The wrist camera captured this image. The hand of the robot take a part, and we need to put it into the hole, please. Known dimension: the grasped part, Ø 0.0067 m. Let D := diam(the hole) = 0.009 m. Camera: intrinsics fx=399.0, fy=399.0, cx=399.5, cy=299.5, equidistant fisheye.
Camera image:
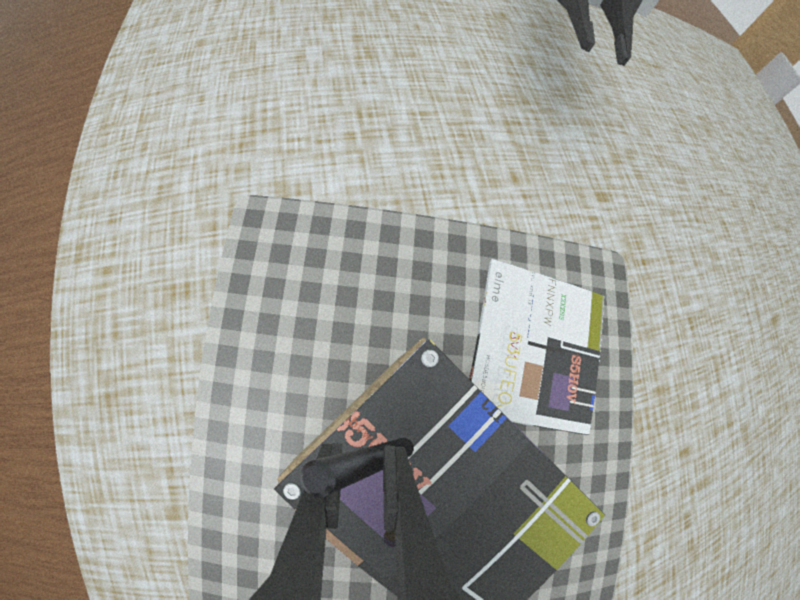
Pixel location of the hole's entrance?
x=394, y=537
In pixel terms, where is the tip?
x=404, y=447
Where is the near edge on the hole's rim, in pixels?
x=391, y=528
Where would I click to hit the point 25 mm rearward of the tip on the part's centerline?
x=380, y=456
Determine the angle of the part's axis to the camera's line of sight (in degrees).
15
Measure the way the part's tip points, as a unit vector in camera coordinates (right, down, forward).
[0.25, 0.26, 0.93]
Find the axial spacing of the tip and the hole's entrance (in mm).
26
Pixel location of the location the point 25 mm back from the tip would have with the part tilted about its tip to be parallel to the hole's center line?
x=413, y=464
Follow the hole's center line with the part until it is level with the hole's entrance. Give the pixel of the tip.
x=397, y=436
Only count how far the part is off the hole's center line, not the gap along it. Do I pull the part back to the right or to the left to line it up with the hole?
left
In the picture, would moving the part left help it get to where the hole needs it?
Yes
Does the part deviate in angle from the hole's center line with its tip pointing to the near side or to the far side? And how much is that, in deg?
9 degrees to the far side
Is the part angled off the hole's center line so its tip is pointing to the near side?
No
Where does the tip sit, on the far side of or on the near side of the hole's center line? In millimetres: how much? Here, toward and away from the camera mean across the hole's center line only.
40 mm to the near side
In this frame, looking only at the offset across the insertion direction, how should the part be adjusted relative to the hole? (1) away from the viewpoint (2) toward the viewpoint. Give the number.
1
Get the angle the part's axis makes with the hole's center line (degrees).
20
